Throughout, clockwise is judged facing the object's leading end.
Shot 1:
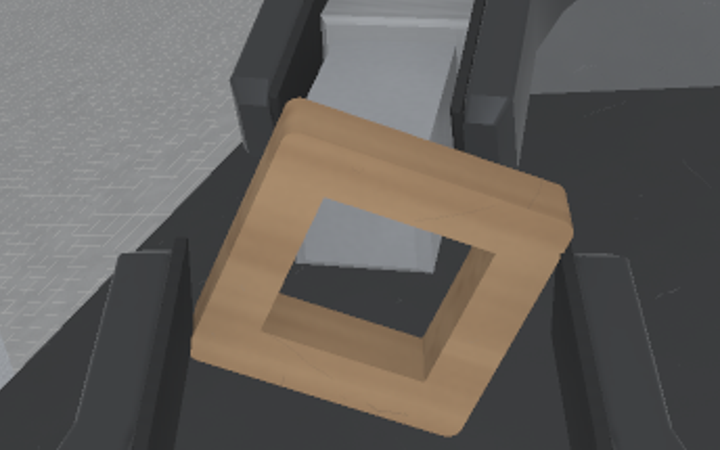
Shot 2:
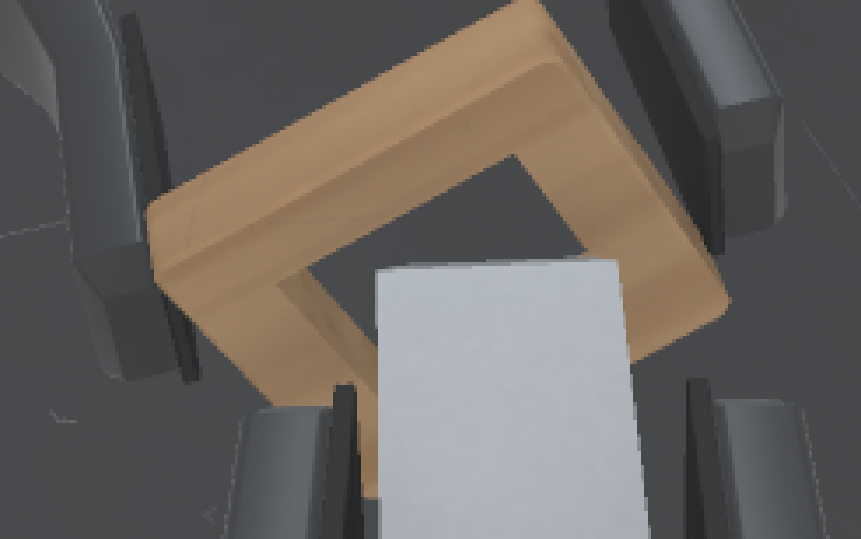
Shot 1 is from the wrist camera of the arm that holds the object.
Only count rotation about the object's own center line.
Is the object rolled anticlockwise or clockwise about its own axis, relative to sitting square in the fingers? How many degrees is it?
anticlockwise, 22 degrees

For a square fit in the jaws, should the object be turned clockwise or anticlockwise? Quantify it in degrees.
clockwise, 22 degrees

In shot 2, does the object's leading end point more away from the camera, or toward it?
toward
